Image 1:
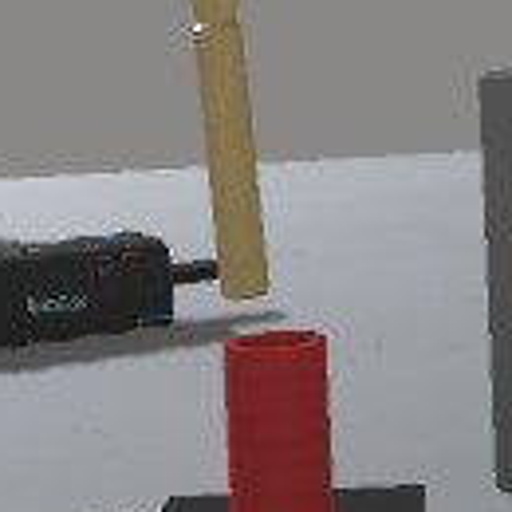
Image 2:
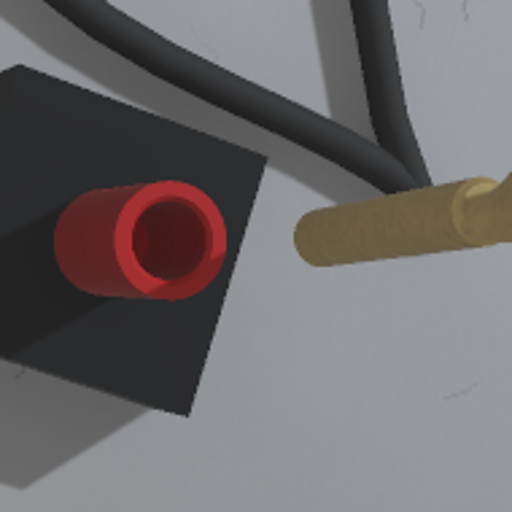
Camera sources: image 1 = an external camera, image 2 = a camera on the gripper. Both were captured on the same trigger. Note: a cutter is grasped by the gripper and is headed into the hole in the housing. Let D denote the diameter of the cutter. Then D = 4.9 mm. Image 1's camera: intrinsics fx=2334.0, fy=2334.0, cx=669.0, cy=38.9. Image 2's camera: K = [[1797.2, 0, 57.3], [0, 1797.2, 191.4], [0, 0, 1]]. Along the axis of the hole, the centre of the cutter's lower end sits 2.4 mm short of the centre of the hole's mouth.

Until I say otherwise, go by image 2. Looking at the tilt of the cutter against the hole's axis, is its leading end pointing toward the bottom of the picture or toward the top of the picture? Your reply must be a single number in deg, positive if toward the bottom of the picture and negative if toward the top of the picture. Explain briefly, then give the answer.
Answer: Leading end at [318, 238]
30 mm back along its center line: [500, 208]
If it were straight, that would be at [500, 233]
The difference has a component of 24.8 px toward the top of the picture
At about 14.58 px/mm, that's 24.8 / 14.58 = 1.7 mm
Its tail end leans asin(1.7 / 30) = 3° that way, so its leading end points toward the bottom of the picture
Final answer: 3
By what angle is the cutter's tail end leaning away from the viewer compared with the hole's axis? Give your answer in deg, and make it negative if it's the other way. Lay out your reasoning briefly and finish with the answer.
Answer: Leading end at [318, 238]
30 mm back along its center line: [500, 208]
If it were straight, that would be at [500, 233]
The difference has a component of 1.4 px away from the viewer
At about 13.01 px/mm, that's 1.4 / 13.01 = 0.1 mm
Its tail end leans asin(0.1 / 30) = 0° that way
Final answer: 0
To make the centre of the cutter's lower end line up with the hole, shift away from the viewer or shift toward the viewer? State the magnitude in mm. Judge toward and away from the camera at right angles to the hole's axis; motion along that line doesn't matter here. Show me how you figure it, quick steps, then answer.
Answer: Image 2: leading end at [318, 238], hole at [170, 240]
Image 1: leading end at [246, 296], hole at [274, 340]
Let g be the gap along the axis, d the offset away from image 2's camera, and s the offset downward in image 2
s ≈ 0.2 mm
In image 2 it looks 12.4 mm out along the axis: 0.34 g + 0.94 d = 12.4
In image 1 it looks 4.7 mm out along the axis: 0.98 g + 0.19 d + 0.04 s = 4.7
Solving: g = 2.4 mm, d = 12.3 mm
Final answer: toward, 12.3 mm
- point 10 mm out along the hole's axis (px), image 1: [269, 238]
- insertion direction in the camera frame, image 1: [0.04, 1.00, 0.07]
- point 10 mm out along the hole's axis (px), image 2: [213, 239]
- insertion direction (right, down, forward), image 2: [-0.28, 0.04, 0.96]
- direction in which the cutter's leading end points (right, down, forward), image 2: [-0.28, 0.09, 0.96]
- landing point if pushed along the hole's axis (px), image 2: [306, 238]
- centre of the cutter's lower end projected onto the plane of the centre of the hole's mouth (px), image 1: [247, 319]
